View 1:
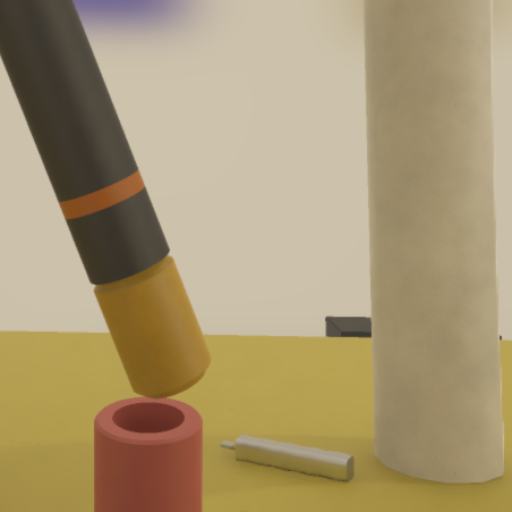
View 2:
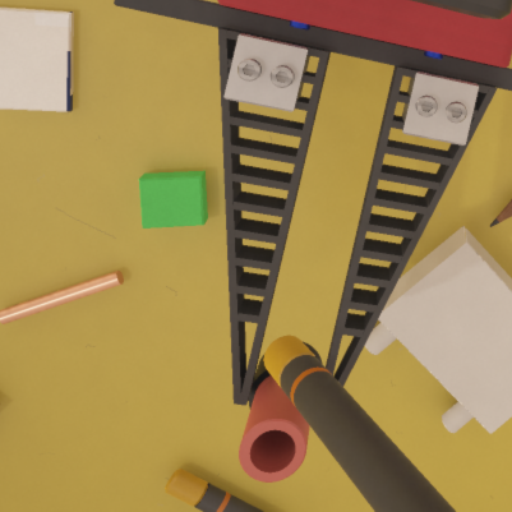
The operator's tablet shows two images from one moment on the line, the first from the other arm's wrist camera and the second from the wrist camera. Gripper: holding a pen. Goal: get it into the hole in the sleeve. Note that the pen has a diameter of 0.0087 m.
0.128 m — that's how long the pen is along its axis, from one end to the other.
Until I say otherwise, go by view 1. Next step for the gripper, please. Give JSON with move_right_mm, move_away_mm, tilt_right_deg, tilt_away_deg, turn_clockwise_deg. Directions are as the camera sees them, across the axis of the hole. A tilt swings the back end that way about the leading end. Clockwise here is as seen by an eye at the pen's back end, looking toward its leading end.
{"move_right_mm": -3.2, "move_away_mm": 29.2, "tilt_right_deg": 21, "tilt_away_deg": 2, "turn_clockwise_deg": 0}
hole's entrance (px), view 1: (148, 417)
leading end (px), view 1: (175, 380)
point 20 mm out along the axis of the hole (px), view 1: (148, 275)
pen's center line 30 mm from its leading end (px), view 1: (68, 107)
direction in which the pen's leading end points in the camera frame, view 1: [0.36, 0.93, 0.05]
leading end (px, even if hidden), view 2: (283, 353)
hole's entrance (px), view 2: (272, 451)
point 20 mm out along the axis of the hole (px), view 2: (263, 495)
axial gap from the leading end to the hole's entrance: 16.3 mm
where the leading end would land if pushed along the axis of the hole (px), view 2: (289, 328)

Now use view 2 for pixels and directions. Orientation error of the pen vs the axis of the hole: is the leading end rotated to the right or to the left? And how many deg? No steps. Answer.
left, 21°

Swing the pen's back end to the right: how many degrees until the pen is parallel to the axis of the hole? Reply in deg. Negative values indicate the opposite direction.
-21
